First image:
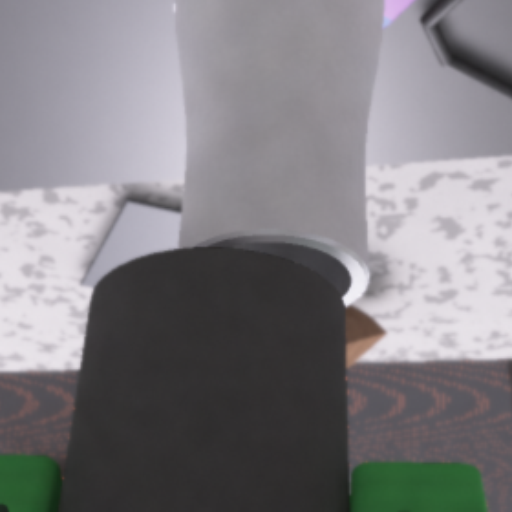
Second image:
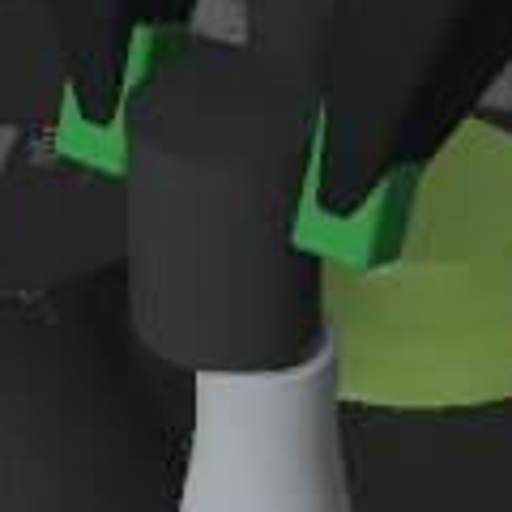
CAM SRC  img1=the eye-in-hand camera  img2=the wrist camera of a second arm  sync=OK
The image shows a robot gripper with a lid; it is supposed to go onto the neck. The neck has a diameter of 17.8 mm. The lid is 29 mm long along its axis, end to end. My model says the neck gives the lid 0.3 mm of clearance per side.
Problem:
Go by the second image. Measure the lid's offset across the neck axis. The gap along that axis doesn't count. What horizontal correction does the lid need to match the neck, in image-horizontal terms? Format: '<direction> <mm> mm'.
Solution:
right 5.1 mm
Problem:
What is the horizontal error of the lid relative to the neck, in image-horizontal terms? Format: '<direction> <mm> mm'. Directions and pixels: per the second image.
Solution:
left 5.1 mm
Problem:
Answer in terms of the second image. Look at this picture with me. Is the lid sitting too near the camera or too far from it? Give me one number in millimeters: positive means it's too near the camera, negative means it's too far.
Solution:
-1.2 mm
